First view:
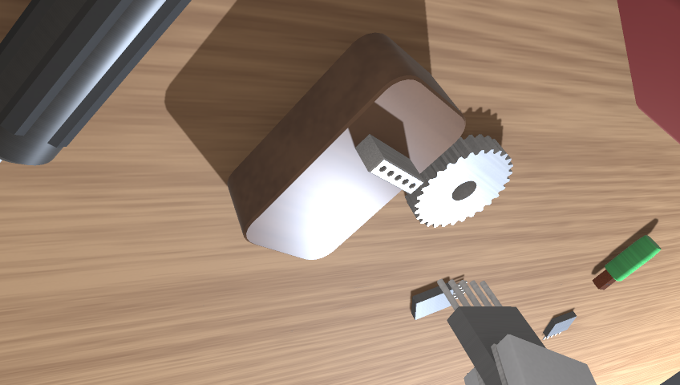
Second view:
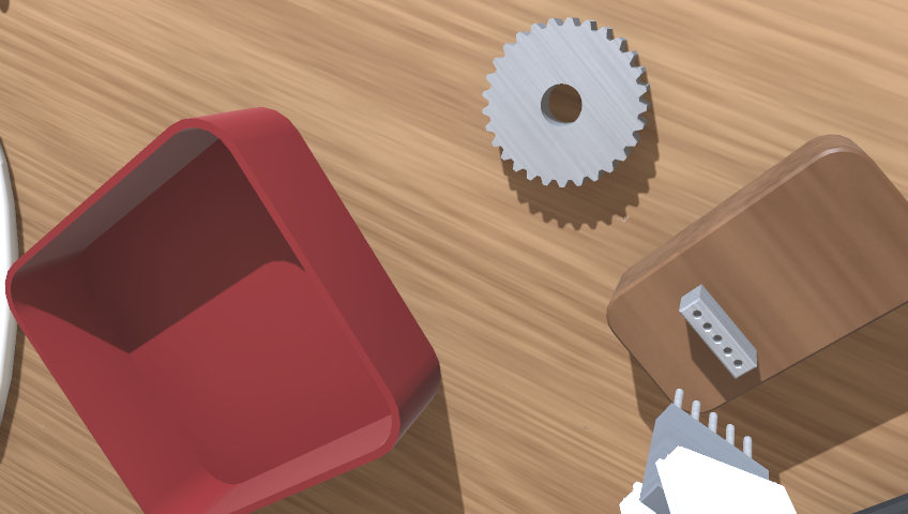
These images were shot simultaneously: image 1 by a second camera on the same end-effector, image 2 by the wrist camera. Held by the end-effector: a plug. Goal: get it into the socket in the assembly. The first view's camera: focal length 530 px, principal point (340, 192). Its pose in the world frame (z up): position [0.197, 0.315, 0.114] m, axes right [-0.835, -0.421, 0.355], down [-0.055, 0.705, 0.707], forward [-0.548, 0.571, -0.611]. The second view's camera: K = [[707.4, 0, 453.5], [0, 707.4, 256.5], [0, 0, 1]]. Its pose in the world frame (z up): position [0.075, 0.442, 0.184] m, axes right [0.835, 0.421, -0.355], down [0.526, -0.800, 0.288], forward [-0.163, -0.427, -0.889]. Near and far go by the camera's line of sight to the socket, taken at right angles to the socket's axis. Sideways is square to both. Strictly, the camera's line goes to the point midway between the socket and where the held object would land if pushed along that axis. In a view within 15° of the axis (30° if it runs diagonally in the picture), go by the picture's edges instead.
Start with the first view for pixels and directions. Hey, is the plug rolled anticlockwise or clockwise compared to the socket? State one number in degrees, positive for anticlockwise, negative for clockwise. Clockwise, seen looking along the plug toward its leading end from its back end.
16.1
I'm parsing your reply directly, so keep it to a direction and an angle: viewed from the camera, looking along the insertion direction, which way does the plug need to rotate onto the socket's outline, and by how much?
clockwise 16.1°
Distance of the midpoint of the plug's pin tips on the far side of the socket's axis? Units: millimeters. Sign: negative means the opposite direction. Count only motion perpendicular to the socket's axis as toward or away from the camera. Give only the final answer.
-0.1
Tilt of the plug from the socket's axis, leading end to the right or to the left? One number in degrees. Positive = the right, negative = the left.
-2.0
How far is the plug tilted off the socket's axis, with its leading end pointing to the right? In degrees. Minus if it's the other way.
-2.0
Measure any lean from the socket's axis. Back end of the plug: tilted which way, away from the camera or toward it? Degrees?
Toward the camera, 3.3°
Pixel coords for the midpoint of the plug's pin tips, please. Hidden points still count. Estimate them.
(461, 281)
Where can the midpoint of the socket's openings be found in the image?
(398, 177)
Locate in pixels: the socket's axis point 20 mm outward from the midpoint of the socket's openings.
(433, 234)
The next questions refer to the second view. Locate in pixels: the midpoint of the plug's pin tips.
(713, 415)
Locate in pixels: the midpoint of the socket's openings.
(717, 339)
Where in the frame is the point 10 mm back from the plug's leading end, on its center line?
(710, 448)
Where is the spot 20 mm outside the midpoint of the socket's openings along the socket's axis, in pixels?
(715, 379)
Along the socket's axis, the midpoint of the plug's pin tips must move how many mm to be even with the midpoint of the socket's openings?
34.1 mm
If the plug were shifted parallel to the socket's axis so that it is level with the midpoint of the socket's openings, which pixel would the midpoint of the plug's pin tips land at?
(718, 339)
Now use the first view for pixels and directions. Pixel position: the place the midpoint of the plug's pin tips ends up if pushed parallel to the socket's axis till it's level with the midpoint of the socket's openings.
(397, 177)
